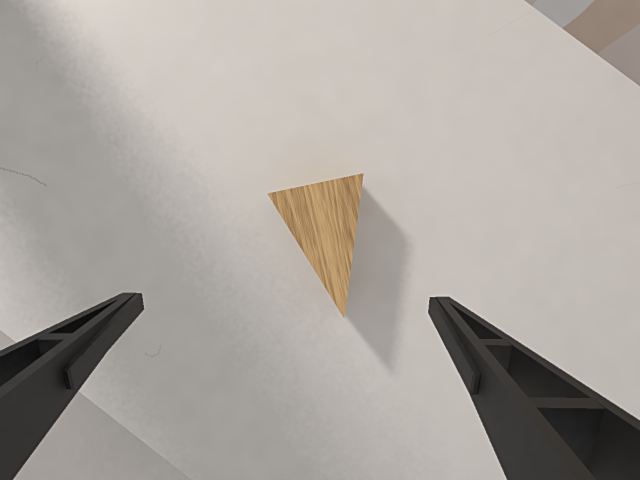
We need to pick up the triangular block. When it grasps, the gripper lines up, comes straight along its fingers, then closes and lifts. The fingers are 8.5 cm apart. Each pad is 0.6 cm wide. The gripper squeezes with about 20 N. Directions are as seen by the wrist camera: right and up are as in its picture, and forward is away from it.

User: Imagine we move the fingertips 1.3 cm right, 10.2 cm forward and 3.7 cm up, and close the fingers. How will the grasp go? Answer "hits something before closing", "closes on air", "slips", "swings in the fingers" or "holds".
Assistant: holds
